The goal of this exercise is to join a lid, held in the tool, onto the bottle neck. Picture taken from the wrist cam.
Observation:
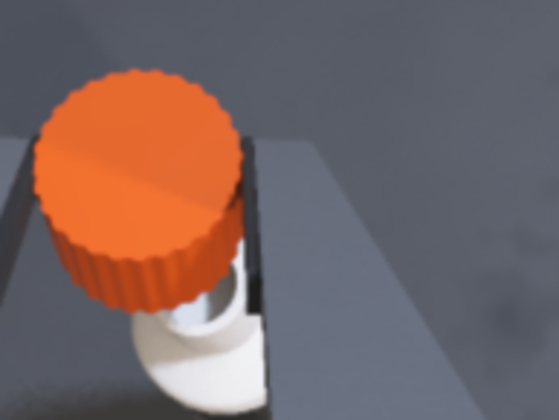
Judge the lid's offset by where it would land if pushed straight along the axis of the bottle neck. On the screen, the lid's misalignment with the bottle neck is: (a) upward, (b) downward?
(b) downward

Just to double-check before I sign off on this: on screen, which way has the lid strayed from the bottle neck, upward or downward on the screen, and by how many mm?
Downward, 2.0 mm

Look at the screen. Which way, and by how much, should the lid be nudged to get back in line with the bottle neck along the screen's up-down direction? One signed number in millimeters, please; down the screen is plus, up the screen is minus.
-2.0 mm

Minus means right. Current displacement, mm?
-2.2 mm

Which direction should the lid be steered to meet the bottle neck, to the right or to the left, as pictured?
It should be steered to the left.

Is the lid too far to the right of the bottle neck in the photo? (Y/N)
Y

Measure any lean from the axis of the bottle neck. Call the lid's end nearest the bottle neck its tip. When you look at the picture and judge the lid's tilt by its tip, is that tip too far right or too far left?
The tip is too far left.

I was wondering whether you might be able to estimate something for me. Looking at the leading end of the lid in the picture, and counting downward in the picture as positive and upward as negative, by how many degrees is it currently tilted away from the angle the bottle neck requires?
+4°

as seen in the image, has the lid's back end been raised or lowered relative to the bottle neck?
it's been raised.
